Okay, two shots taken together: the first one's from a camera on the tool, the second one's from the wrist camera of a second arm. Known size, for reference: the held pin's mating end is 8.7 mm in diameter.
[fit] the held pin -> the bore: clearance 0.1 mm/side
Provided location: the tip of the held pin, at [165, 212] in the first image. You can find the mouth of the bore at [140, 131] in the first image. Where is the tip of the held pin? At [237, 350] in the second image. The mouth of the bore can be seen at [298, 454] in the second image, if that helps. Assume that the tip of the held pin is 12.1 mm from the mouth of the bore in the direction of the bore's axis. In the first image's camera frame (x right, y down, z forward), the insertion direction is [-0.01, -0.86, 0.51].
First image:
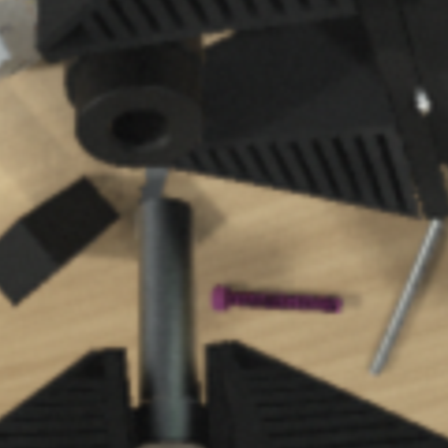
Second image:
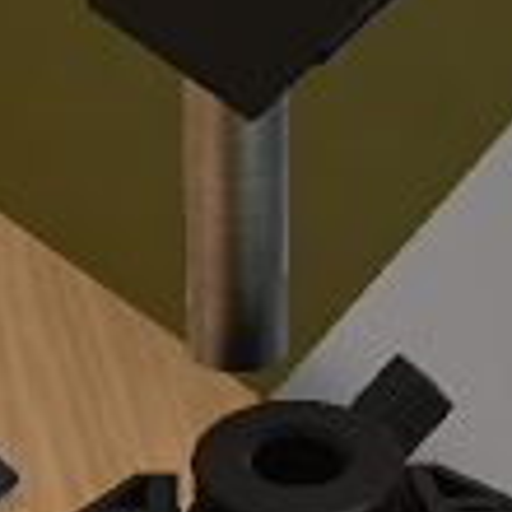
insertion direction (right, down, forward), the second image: [0.04, 0.86, 0.52]
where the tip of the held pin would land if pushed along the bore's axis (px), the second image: [237, 461]
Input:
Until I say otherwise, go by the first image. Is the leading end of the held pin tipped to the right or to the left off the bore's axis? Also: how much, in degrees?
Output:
2.6° right
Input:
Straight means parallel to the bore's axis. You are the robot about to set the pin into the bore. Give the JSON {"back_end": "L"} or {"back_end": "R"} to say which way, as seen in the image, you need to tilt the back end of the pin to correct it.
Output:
{"back_end": "R"}
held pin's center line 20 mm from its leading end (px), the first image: [168, 331]
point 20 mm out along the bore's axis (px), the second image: [302, 264]
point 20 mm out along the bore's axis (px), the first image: [148, 240]
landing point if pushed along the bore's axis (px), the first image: [159, 150]
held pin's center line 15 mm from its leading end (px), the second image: [236, 190]
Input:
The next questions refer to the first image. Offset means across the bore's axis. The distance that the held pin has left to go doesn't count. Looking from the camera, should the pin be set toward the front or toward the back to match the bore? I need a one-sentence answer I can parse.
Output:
It should be set toward the front.
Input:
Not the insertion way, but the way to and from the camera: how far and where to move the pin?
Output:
5 mm closer to the camera
